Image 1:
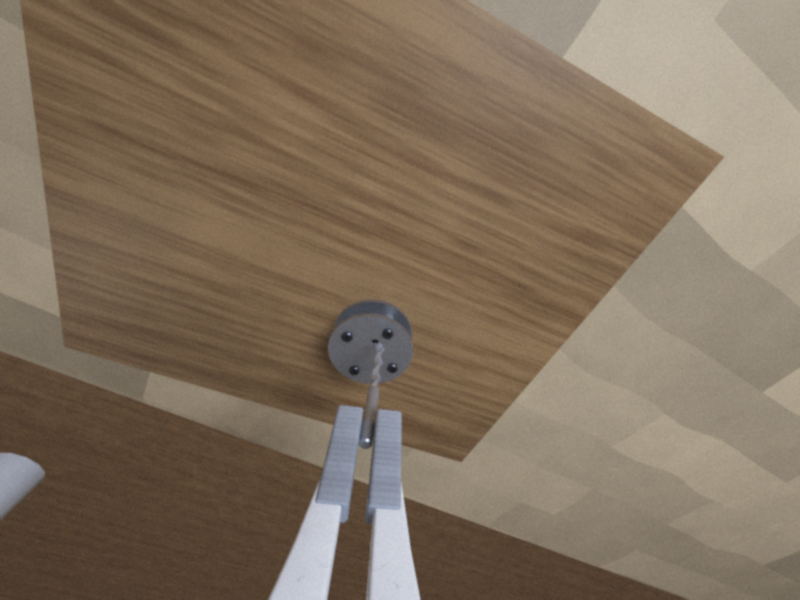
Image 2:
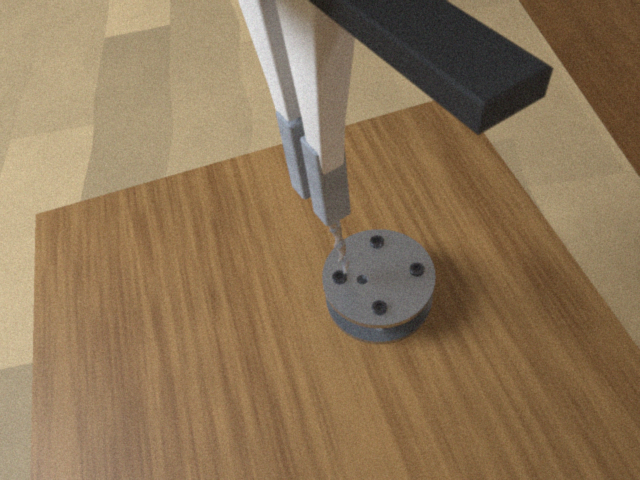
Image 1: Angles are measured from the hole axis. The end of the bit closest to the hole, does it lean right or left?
It leans right.

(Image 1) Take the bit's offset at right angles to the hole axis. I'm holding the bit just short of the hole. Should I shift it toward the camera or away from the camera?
I should shift it away from the camera.

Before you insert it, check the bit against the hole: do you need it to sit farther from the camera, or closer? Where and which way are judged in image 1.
Farther

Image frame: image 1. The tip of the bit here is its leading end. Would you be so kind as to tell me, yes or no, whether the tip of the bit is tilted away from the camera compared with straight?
Yes

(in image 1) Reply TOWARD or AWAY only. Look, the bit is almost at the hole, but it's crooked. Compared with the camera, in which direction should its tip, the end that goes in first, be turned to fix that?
TOWARD

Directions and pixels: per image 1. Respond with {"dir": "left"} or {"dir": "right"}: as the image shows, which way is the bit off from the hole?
{"dir": "right"}
